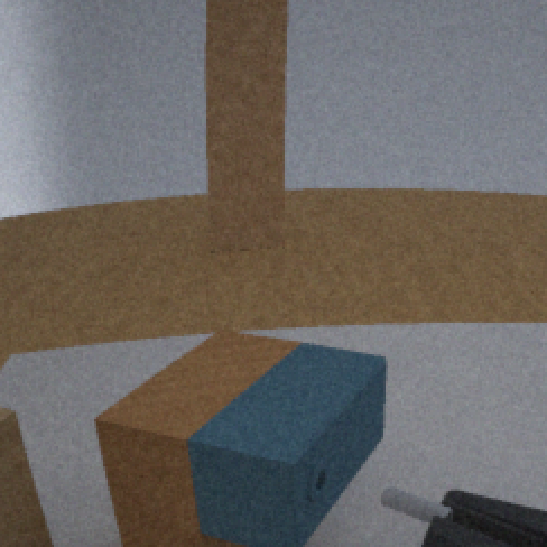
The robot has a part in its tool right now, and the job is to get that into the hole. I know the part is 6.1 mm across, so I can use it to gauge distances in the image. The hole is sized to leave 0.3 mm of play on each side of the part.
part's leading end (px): (386, 495)
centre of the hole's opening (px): (321, 480)
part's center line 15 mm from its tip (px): (431, 512)
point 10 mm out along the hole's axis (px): (353, 488)
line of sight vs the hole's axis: 70°
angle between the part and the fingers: 16°
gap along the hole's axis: 19 mm
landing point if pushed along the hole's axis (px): (325, 481)
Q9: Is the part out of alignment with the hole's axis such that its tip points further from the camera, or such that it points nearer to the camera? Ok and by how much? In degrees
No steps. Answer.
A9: 10° further
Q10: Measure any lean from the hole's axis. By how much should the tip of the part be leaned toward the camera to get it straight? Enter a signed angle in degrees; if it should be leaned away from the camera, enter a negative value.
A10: 10°
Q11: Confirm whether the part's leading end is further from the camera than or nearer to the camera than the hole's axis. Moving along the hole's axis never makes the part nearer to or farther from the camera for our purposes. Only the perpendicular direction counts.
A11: further
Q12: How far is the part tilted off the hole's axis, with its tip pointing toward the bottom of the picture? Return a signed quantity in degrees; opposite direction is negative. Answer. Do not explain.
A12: -7
